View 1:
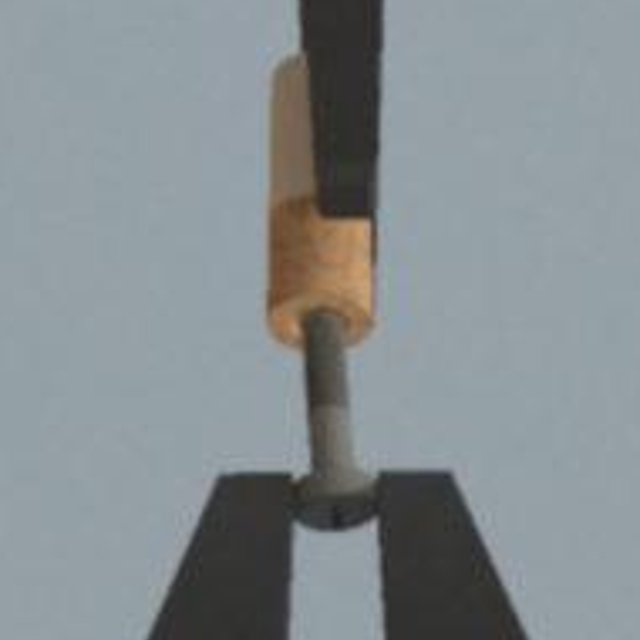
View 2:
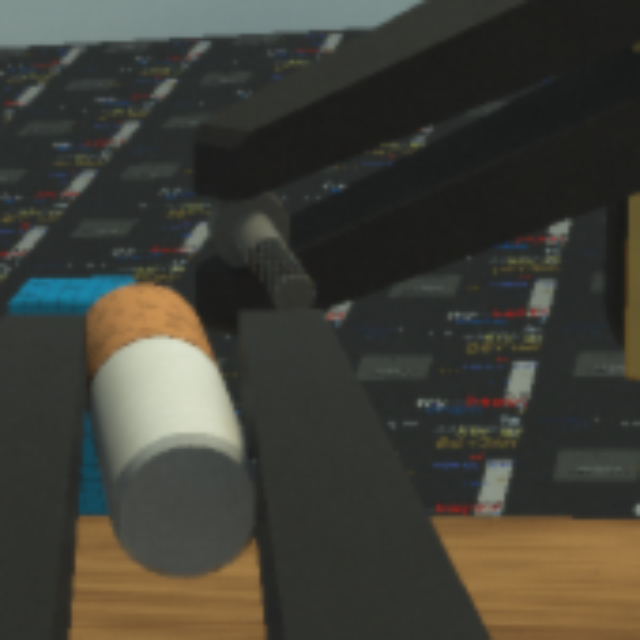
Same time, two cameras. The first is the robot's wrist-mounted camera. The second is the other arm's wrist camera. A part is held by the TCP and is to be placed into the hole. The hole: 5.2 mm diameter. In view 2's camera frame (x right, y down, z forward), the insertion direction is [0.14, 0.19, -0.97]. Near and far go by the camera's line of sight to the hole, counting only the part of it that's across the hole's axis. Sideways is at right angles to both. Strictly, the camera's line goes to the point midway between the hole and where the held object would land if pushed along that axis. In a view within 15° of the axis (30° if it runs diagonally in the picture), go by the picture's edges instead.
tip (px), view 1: (321, 321)
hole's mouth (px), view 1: (319, 324)
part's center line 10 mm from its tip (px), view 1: (329, 420)
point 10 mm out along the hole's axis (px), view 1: (319, 410)
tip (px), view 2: (294, 296)
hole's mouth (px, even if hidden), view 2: (139, 345)
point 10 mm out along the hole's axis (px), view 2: (128, 306)
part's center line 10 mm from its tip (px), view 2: (267, 255)
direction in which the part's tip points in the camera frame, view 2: [0.22, 0.25, -0.94]
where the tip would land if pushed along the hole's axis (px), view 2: (314, 332)
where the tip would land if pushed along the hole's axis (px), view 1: (320, 237)
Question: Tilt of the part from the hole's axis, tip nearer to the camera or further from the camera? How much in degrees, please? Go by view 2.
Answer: 5 degrees further
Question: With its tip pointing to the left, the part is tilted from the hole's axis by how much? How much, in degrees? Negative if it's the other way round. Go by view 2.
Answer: -3
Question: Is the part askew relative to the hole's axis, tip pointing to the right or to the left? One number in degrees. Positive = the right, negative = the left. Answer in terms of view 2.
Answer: +3
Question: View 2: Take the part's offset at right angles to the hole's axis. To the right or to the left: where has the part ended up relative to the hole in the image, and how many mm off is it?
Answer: To the right, 13.8 mm
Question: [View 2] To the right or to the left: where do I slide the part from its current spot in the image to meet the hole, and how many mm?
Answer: To the left, 13.8 mm
